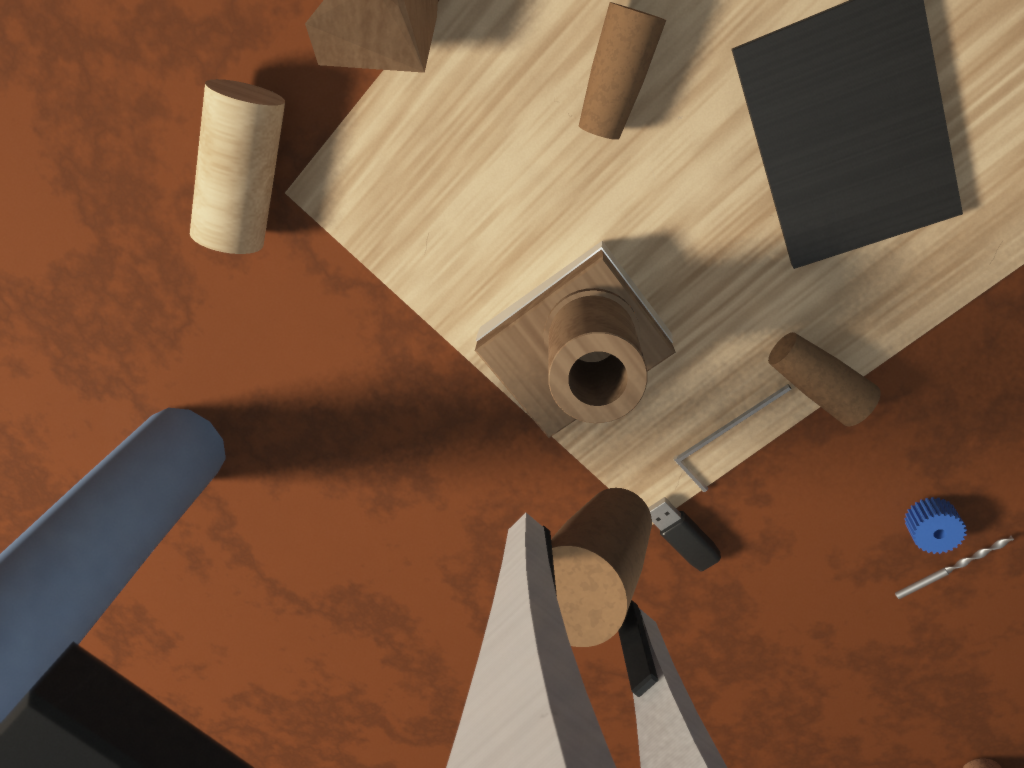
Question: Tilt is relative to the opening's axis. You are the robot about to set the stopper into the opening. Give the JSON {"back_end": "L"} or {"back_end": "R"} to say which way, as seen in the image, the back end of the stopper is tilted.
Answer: {"back_end": "L"}
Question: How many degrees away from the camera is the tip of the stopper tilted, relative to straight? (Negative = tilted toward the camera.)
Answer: 13.7°
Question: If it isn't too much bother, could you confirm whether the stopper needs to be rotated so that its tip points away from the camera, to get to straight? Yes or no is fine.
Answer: No
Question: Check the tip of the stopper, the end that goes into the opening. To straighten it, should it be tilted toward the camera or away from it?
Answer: Toward the camera
